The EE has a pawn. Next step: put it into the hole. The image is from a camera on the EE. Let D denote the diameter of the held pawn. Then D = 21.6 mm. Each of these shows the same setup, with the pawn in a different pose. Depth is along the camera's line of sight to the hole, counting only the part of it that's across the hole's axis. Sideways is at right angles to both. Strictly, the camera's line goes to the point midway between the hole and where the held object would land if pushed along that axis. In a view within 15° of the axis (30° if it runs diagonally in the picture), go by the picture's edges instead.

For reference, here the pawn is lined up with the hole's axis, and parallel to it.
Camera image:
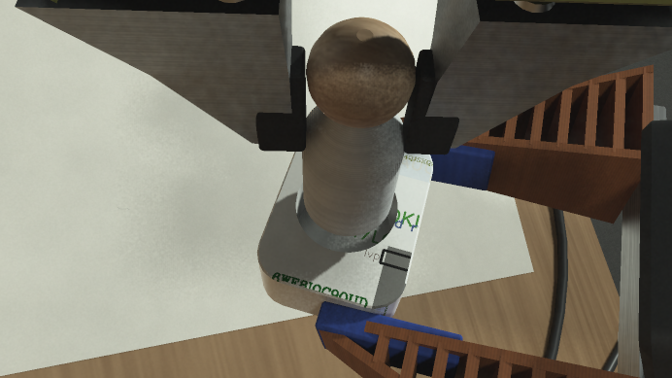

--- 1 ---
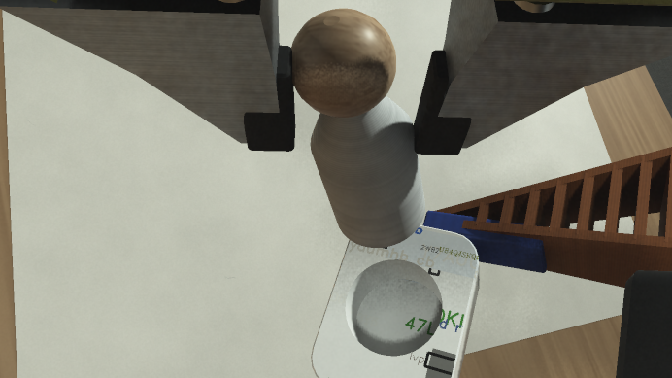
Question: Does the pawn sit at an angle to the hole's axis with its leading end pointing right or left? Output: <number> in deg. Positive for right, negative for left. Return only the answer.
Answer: -3
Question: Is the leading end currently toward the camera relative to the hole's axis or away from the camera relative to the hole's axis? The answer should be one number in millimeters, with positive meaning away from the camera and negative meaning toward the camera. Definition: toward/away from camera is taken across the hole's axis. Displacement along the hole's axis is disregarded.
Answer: 14.3
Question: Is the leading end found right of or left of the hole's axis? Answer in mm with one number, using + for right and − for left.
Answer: 5.7
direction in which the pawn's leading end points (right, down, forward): [0.19, 0.64, 0.75]
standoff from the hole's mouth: 25.4 mm

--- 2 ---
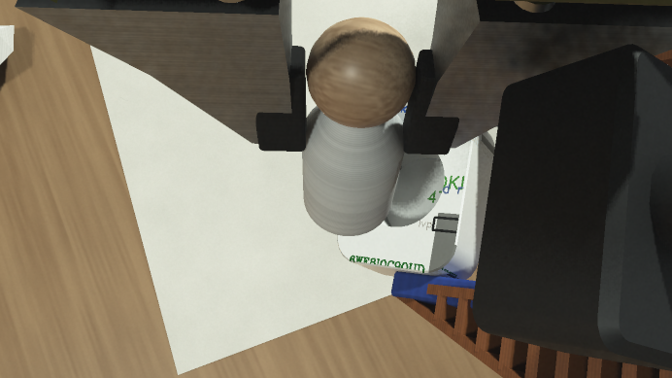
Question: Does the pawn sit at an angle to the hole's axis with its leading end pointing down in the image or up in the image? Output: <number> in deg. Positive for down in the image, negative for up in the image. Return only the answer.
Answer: 27
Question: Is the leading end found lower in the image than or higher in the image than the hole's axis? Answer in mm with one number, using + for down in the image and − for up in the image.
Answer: 10.6
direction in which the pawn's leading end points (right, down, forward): [-0.05, 0.53, 0.85]
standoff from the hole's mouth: 22.2 mm

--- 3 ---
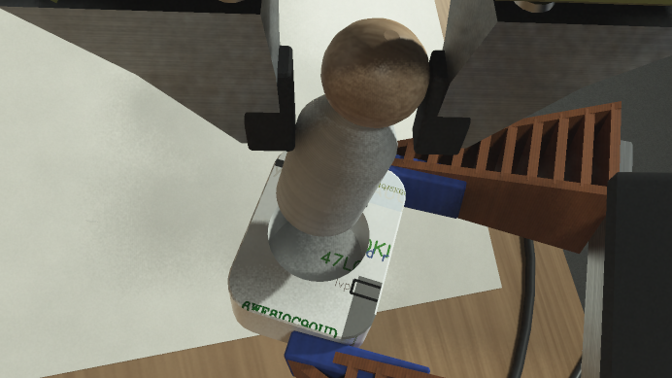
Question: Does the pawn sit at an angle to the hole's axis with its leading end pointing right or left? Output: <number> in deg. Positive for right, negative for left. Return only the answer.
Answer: -8
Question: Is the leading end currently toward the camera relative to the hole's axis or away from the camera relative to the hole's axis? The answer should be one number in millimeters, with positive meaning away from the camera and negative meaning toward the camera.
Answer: 5.1
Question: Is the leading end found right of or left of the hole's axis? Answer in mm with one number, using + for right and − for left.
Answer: -1.0
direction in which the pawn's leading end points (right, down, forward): [-0.25, 0.53, 0.81]
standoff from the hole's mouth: 9.4 mm

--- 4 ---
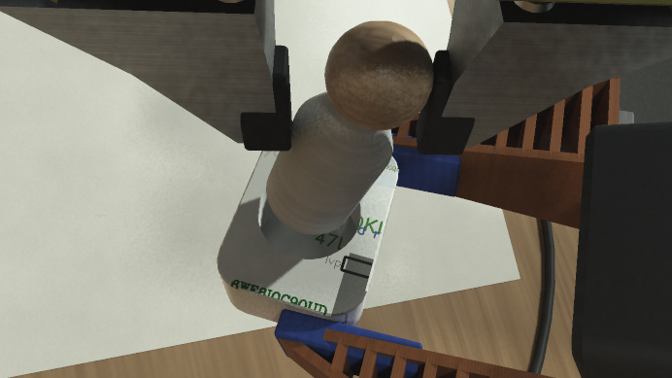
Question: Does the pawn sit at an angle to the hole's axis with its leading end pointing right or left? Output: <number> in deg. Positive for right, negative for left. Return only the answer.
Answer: -16
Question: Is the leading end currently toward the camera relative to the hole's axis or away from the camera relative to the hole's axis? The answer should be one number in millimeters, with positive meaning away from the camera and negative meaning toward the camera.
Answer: 1.7
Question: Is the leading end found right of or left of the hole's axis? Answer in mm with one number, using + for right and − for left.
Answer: 0.1
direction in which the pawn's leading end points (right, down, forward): [-0.31, 0.51, 0.80]
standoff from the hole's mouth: 5.4 mm

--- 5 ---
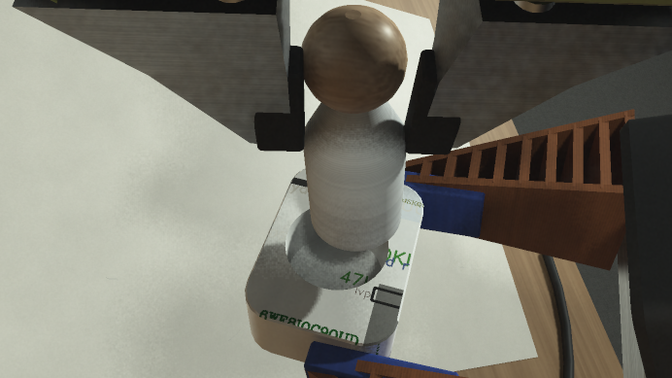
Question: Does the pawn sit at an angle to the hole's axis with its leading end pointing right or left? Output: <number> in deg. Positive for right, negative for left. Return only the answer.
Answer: 4
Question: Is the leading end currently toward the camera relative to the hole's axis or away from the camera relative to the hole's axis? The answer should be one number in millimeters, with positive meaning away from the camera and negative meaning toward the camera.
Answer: 2.9
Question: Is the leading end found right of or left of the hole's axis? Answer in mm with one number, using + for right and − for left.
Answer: 4.0
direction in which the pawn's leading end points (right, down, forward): [0.02, 0.67, 0.74]
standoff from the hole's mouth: 9.0 mm

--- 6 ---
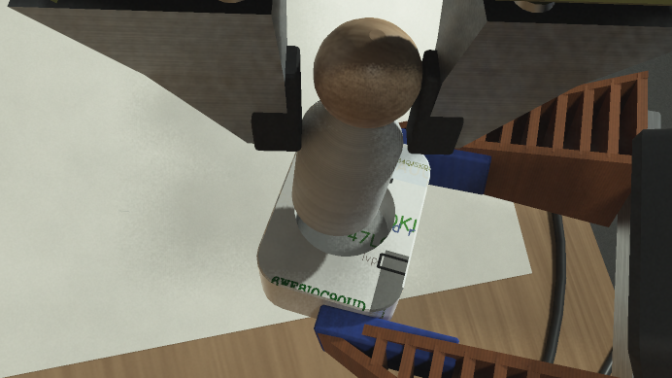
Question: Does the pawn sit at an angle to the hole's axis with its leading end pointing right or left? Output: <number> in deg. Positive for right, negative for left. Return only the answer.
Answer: -5
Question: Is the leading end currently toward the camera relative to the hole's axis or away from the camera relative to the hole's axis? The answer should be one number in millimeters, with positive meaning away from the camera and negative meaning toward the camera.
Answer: -0.2
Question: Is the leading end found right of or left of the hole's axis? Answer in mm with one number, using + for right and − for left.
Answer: -2.5
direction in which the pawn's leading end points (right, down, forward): [-0.13, 0.53, 0.84]
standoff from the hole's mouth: 6.9 mm

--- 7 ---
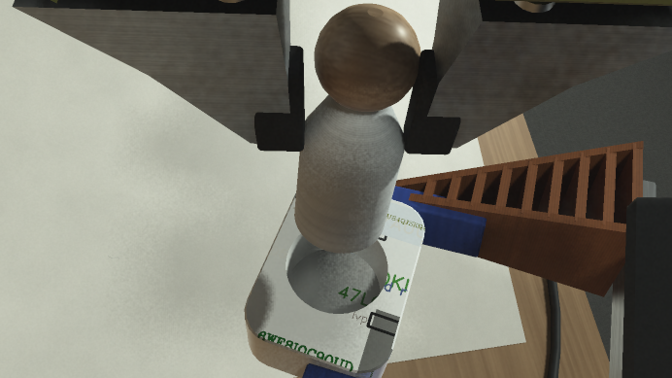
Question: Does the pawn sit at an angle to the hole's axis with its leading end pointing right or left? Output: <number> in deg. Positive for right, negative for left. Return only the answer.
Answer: -1
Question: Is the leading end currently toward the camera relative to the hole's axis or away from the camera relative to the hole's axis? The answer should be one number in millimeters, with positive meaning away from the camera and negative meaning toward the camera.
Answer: 5.7
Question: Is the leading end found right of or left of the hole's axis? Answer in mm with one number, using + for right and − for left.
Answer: -1.0
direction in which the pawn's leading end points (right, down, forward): [-0.12, 0.69, 0.71]
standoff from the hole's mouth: 13.6 mm
